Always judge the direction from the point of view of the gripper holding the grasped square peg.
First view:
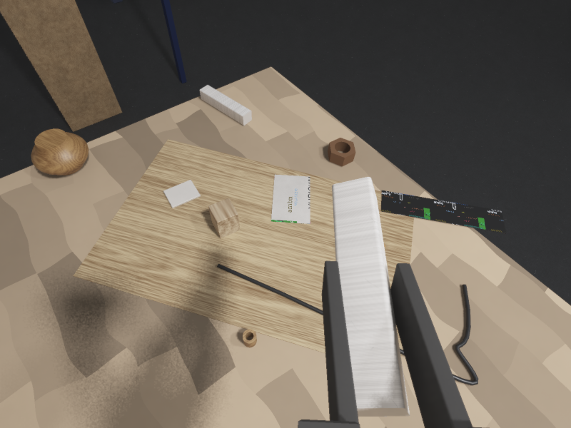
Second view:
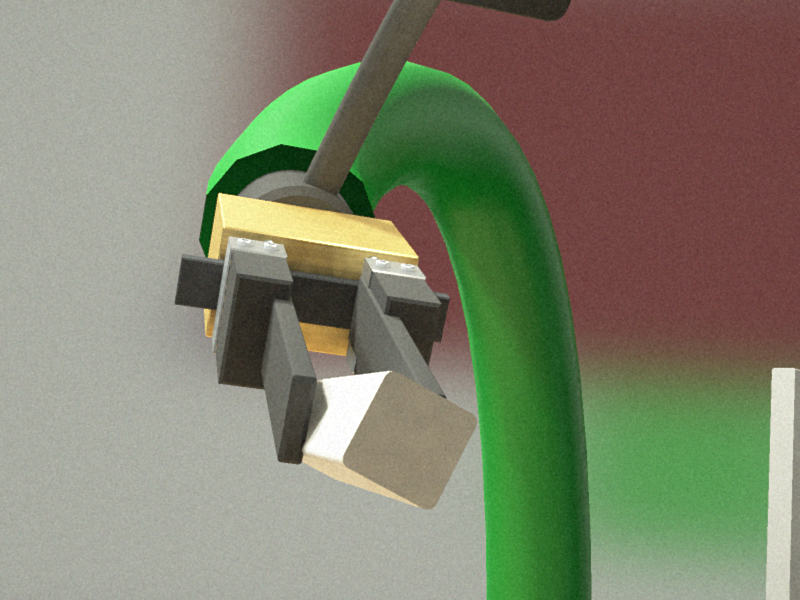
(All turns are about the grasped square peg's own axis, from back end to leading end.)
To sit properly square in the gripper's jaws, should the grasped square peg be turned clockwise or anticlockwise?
Clockwise
